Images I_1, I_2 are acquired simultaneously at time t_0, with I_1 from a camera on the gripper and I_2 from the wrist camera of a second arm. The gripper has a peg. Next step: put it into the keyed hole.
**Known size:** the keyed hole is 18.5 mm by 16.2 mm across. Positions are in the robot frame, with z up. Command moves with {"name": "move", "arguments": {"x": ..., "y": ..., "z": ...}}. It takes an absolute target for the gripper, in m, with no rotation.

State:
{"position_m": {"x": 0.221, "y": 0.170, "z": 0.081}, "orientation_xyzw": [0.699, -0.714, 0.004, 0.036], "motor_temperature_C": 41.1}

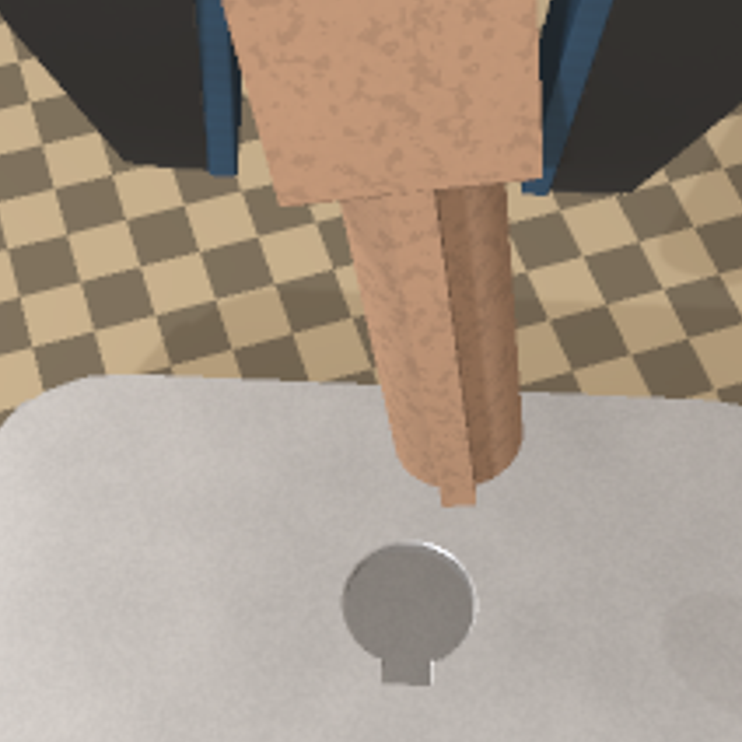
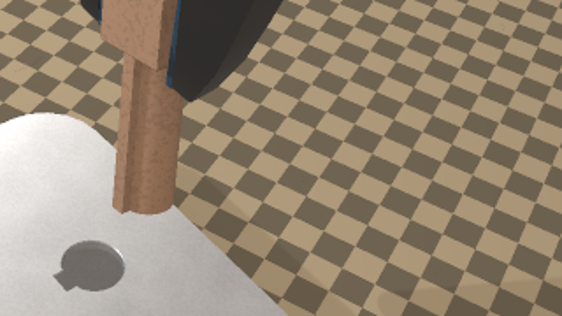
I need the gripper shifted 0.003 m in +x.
{"name": "move", "arguments": {"x": 0.224, "y": 0.170, "z": 0.081}}
